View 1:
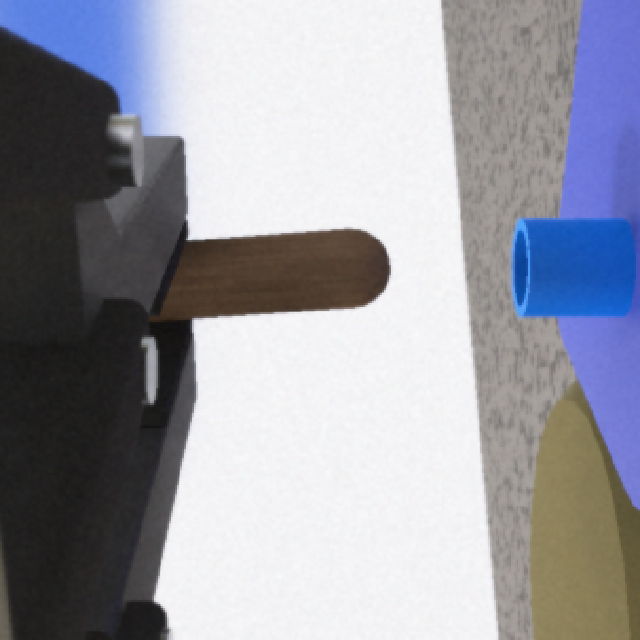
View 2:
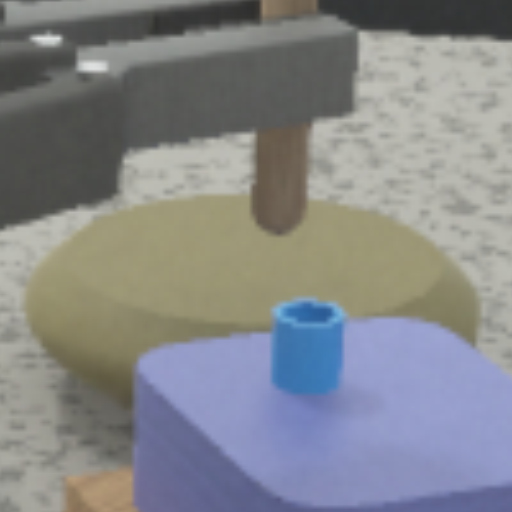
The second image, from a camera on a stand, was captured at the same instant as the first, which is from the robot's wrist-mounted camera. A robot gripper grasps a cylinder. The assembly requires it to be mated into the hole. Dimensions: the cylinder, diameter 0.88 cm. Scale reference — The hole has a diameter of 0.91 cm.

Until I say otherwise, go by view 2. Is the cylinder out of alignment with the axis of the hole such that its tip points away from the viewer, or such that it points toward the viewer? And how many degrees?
Toward, 7°
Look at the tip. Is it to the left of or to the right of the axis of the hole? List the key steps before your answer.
Tip at [277, 233], hole at [309, 312]
Gap along the axis ≈ 15.9 mm
Pushed straight in, it lands at [272, 327]
Its miss has a component of 35.7 px to the left
Scale that way ≈ 6.16 px/mm
Offset = 35.7 / 6.16 = 5.8 mm
Final answer: Left
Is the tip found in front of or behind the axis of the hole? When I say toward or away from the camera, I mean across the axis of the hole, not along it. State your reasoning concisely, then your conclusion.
View 2: tip at [277, 233], hole at [309, 312]
View 1: tip at [390, 265], hole at [520, 267]
Let g be the gap along the axis, d the offset away from view 2's camera, and s the offset to the right in view 2
s ≈ -5.8 mm
In view 2 it looks 12.3 mm out along the axis: 0.94 g + 0.35 d = 12.3
In view 1 it looks -0.3 mm across the axis (down is positive): 0.64 d - 0.77 s = -0.3
Solving: g = 15.9 mm, d = -7.4 mm
Final answer: In front
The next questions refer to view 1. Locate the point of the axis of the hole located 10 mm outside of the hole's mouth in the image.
[435, 267]
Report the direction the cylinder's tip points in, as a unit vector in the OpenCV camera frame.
[0.99, -0.07, -0.09]
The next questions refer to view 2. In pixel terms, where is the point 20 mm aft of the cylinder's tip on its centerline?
[284, 108]
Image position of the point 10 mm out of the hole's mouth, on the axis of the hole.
[312, 254]
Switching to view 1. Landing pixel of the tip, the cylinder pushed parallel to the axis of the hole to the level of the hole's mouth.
[536, 265]
